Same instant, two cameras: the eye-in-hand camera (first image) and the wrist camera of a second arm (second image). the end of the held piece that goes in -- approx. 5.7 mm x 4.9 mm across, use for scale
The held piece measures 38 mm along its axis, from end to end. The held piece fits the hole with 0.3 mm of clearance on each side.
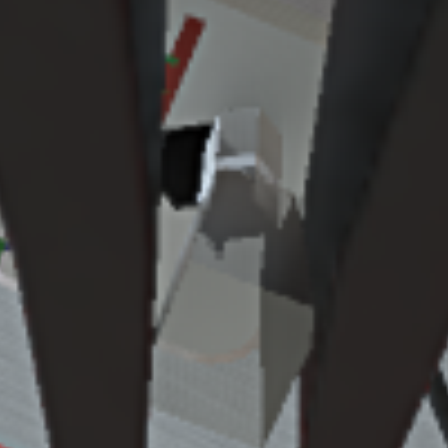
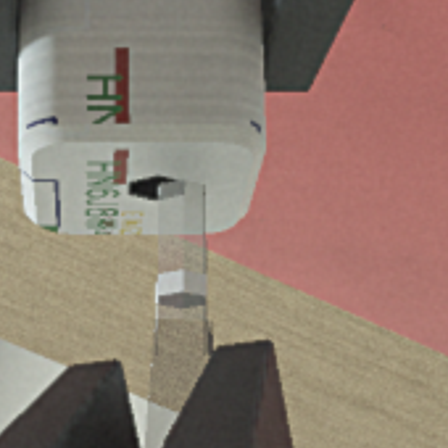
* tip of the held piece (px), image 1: (244, 141)
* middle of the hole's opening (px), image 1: (193, 166)
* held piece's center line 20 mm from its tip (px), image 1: (236, 245)
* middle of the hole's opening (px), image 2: (156, 188)
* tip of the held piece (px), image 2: (181, 189)
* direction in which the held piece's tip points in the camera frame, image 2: [0.02, -0.97, 0.26]
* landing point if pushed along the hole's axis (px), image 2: (181, 174)
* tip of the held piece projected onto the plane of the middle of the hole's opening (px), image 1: (244, 133)

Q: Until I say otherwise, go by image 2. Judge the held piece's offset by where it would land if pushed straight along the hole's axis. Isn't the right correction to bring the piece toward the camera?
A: No

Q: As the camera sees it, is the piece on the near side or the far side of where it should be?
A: the near side

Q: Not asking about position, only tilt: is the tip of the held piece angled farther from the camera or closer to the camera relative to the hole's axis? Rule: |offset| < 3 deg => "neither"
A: neither

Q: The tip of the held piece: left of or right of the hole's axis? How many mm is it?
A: 2.7 mm right
